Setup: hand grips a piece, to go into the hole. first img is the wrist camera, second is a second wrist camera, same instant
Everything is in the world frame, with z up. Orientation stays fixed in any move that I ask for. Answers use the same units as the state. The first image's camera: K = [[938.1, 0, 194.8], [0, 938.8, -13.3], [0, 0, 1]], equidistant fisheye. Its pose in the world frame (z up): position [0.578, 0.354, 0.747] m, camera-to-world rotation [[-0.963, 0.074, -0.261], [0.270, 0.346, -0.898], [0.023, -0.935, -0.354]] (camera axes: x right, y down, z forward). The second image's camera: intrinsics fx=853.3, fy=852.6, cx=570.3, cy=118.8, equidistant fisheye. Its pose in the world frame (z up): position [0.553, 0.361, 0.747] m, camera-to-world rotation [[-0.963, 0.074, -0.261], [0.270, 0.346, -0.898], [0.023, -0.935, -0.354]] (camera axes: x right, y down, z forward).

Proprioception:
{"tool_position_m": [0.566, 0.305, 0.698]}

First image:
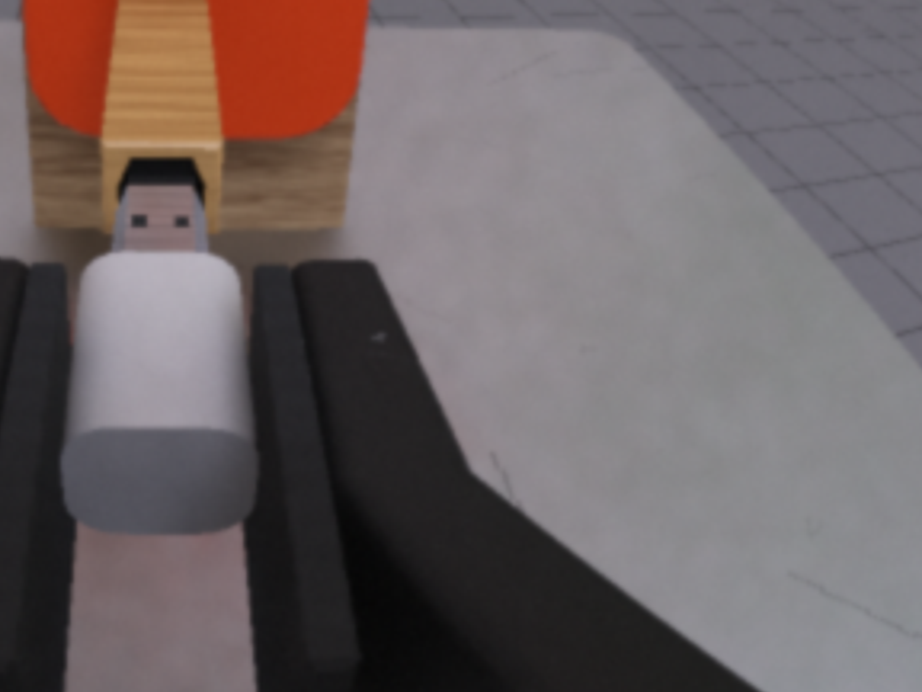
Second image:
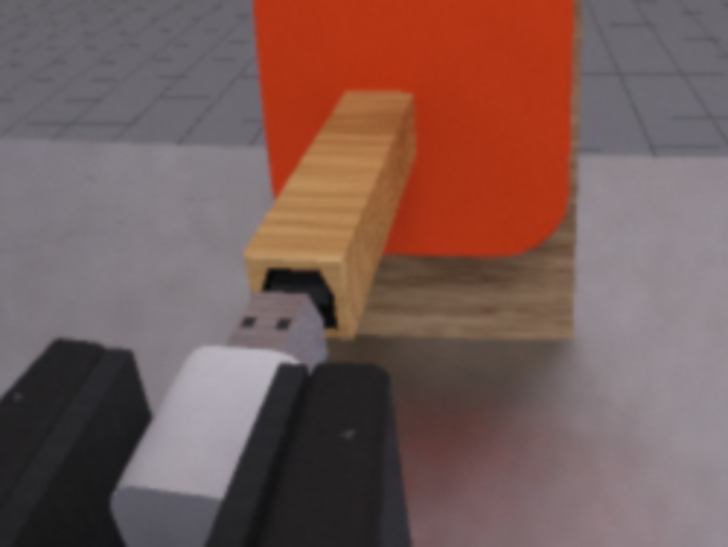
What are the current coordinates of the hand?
[0.566, 0.305, 0.698]

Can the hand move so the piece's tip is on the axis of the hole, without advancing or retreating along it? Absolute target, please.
[0.566, 0.305, 0.698]
